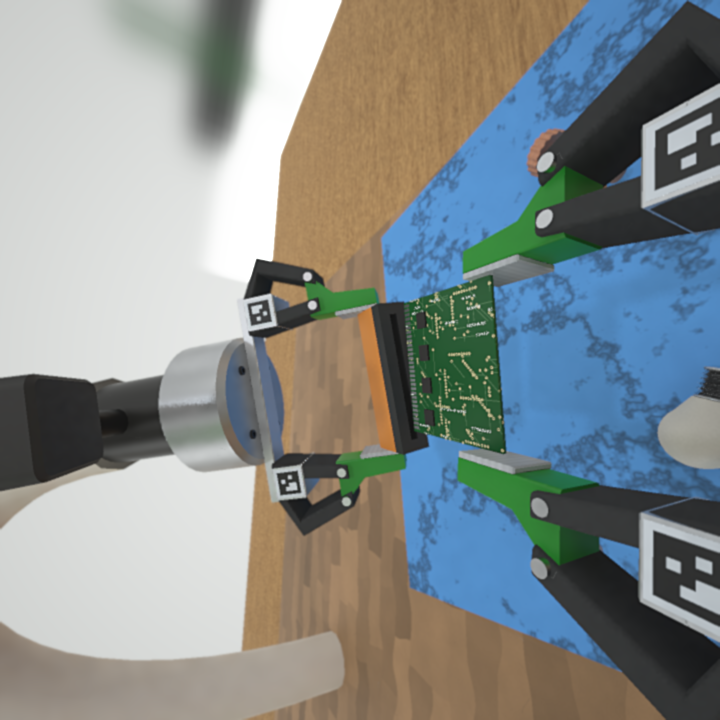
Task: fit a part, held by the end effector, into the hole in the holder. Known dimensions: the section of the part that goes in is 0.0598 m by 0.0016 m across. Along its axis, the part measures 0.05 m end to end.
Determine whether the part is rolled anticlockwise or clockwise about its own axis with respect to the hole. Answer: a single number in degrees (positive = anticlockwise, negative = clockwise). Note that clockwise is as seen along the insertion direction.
-3
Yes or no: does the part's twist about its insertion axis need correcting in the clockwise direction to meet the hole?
No
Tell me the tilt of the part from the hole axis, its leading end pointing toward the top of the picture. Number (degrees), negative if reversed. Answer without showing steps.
4
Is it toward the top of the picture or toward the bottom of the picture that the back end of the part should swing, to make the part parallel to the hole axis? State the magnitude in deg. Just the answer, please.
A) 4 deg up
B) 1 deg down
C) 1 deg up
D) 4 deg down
A
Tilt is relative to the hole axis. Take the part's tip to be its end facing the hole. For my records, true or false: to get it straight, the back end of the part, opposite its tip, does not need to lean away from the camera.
True
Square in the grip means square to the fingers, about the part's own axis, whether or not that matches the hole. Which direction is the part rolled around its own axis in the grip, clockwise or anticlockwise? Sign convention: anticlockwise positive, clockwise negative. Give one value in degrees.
8
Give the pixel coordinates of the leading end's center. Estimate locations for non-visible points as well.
(410, 367)
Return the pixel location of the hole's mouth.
(403, 376)
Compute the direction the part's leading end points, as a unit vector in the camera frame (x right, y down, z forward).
[-0.45, 0.01, 0.89]
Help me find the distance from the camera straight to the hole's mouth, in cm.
16.3 cm
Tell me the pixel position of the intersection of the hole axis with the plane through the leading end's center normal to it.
(412, 375)
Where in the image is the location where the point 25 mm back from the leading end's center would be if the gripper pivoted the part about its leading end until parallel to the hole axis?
(444, 362)
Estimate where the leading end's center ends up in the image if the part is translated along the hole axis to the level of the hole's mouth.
(402, 368)
